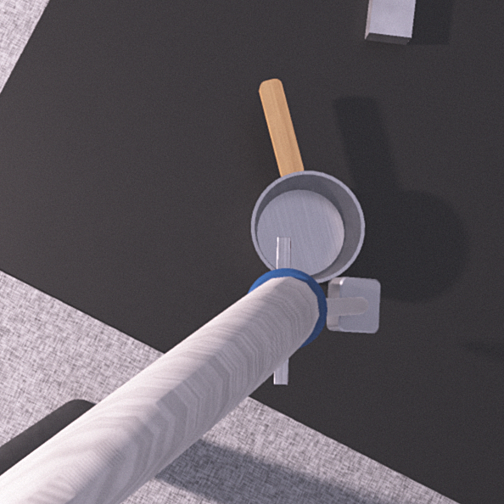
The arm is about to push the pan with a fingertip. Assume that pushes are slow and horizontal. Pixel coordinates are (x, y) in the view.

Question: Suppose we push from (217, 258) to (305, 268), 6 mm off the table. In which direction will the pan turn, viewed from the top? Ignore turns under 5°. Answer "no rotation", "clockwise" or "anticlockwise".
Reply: anticlockwise
